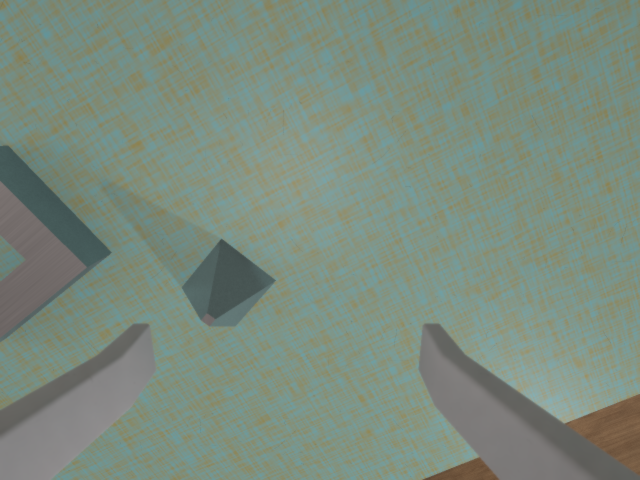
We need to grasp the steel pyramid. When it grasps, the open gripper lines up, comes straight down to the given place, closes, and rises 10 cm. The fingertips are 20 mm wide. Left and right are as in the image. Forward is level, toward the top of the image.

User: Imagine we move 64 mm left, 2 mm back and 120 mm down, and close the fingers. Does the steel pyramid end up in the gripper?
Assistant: No.

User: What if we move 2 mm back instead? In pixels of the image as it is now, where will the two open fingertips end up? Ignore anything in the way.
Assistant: [154, 354] and [419, 353]

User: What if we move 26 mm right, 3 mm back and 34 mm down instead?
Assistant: [245, 310] and [458, 310]

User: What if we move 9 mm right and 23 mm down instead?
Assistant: [198, 316] and [426, 316]

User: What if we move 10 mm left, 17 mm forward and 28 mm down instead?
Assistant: [151, 273] and [380, 273]

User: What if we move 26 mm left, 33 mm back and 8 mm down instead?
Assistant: [107, 409] and [343, 408]

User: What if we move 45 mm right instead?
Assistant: [280, 347] and [545, 347]

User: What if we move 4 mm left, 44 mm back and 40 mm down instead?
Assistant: [191, 379] and [383, 379]
